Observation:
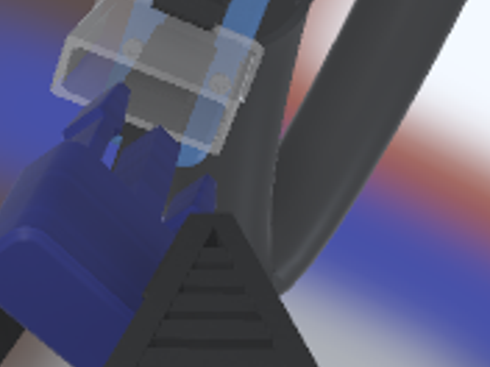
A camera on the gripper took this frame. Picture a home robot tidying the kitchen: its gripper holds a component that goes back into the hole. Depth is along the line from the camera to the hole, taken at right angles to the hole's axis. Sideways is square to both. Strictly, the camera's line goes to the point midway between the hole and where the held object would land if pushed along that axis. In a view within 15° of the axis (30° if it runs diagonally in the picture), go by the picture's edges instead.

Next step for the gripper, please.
Tilt the component's tail end 3 deg left, pivoting on its leading end. Twist it 31 deg counterclockwise, as seen from its tail end. Shift the component 4 mm left and 4 mm towards the camera. Then guide it straight in.

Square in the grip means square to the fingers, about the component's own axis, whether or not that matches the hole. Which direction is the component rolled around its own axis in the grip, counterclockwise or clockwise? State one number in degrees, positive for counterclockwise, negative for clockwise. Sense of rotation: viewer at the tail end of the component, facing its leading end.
32

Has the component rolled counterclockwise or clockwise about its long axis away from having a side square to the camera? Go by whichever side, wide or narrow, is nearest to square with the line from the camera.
Clockwise
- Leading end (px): (152, 146)
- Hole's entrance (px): (145, 97)
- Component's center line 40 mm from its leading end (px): (105, 286)
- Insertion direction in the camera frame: [-0.12, -0.47, 0.87]
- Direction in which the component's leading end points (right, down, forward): [-0.16, -0.50, 0.85]
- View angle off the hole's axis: 23 deg
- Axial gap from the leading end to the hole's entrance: 7 mm
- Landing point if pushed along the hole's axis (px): (160, 129)
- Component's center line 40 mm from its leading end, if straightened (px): (89, 277)
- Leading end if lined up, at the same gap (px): (136, 113)
